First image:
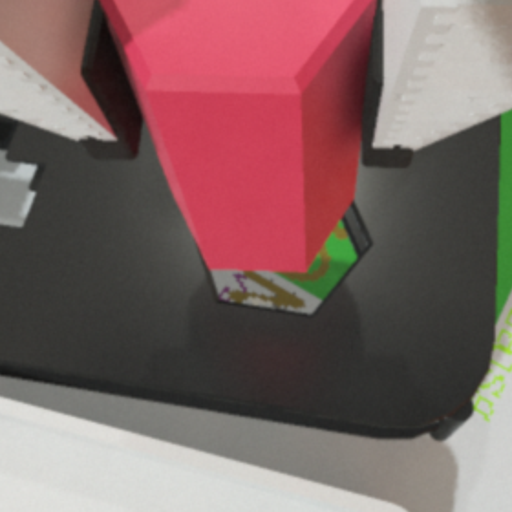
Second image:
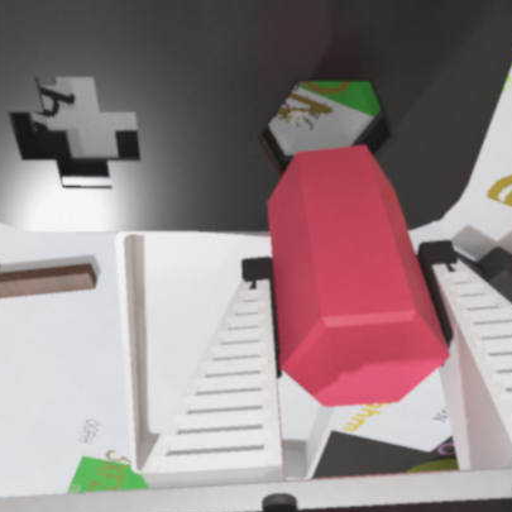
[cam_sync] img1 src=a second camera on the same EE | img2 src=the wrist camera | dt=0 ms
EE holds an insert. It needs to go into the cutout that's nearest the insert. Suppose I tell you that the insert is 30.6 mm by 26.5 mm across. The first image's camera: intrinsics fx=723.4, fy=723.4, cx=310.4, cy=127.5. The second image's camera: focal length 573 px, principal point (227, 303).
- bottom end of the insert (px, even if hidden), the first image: (263, 198)
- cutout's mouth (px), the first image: (279, 230)
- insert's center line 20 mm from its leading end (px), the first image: (255, 138)
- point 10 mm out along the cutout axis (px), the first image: (277, 208)
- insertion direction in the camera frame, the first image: [0.00, 0.51, 0.86]
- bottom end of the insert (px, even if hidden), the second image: (329, 193)
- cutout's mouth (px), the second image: (326, 138)
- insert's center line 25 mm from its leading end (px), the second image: (343, 262)
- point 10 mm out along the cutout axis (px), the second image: (331, 159)
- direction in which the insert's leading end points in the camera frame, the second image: [0.00, -0.73, 0.69]
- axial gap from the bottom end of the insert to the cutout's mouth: 20.4 mm
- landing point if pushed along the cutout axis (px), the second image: (320, 148)
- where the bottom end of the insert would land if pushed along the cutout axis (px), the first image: (270, 243)
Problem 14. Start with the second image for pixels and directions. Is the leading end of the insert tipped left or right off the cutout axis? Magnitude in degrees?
0 degrees
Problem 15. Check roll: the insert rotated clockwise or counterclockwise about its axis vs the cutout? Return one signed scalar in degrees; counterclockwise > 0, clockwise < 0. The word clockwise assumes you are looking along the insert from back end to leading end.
7
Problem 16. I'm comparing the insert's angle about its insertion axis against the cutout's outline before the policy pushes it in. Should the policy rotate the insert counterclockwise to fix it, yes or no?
No.
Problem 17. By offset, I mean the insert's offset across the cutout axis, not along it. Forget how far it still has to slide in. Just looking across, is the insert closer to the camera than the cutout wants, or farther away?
farther away
